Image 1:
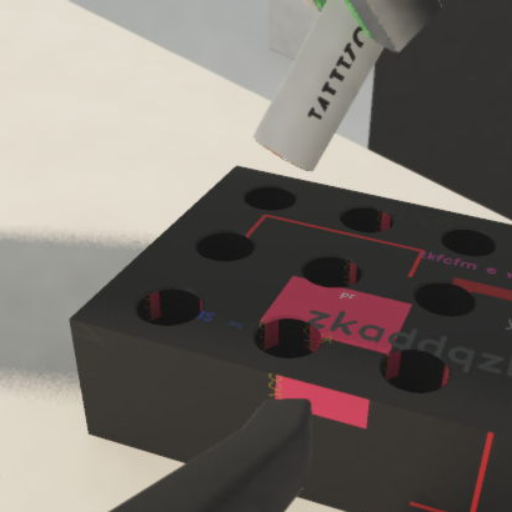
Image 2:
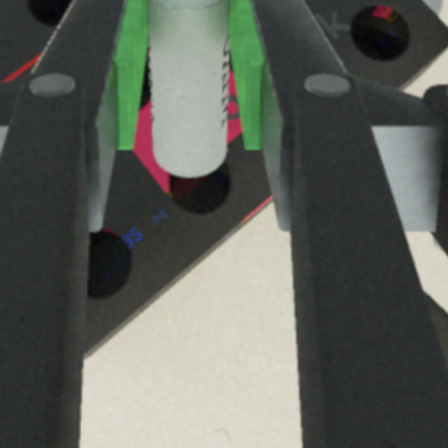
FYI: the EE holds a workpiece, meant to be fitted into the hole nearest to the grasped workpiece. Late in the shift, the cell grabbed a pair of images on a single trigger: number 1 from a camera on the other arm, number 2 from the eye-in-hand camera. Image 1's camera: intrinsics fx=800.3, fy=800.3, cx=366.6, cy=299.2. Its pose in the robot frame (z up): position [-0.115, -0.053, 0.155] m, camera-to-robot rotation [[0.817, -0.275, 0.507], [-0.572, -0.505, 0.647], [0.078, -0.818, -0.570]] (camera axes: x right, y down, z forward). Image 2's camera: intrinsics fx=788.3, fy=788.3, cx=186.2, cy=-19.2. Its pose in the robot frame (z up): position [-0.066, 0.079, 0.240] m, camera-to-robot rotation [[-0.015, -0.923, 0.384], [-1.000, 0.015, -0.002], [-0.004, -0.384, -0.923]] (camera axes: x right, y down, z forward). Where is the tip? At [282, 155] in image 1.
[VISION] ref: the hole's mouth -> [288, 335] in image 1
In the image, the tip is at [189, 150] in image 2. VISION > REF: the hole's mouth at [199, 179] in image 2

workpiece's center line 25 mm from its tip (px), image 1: [343, 46]
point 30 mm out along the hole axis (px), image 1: [291, 226]
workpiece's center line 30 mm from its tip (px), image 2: [188, 30]
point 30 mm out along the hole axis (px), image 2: [201, 158]
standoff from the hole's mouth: 46 mm
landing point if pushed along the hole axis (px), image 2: [189, 184]
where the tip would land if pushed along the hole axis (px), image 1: [279, 331]

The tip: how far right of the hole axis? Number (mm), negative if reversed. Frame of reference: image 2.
-3

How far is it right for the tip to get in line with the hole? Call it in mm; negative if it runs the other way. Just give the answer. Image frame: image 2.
3

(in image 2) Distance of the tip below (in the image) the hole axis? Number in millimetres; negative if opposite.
1

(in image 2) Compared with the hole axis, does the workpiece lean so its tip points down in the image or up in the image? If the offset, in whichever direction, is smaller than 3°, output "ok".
down
